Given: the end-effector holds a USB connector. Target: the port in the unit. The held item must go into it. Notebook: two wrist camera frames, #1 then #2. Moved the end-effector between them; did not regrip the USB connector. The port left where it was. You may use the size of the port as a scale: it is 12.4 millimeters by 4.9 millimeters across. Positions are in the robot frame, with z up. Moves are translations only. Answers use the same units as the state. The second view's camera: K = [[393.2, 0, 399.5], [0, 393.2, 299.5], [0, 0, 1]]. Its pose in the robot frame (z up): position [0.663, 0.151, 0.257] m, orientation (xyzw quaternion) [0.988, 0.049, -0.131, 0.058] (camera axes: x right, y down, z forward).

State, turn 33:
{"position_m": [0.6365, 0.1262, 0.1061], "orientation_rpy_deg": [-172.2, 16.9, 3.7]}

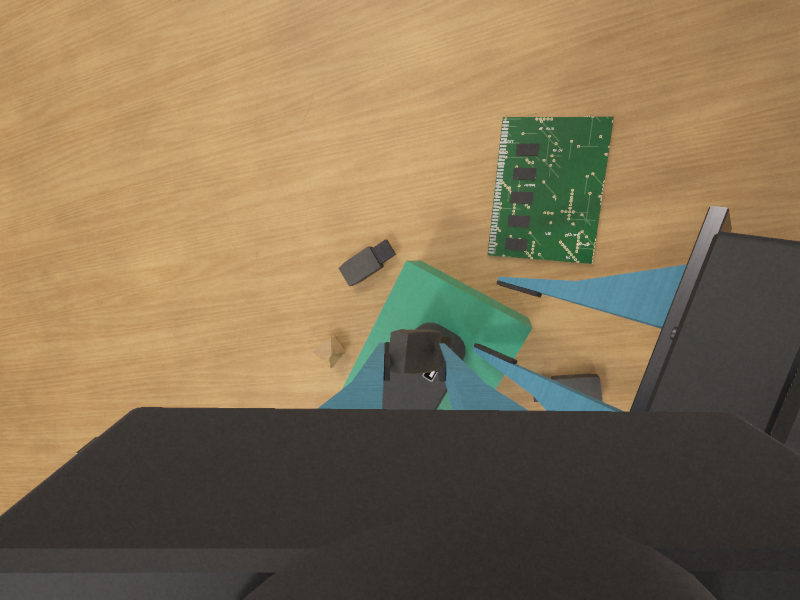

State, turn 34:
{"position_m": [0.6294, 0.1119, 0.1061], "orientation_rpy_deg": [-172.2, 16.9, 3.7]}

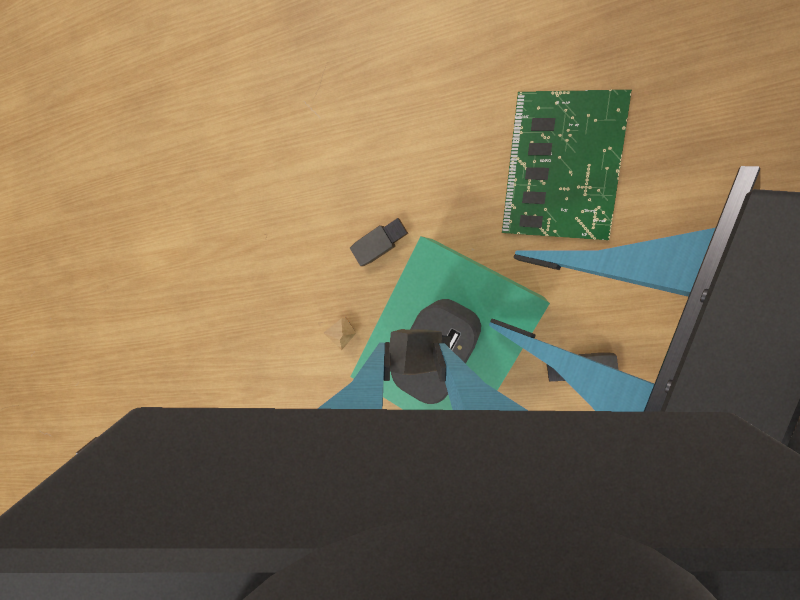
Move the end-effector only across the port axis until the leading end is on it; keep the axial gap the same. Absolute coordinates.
[0.6293, 0.1119, 0.1061]

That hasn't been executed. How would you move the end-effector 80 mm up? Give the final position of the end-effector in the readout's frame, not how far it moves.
[0.6294, 0.1119, 0.1861]
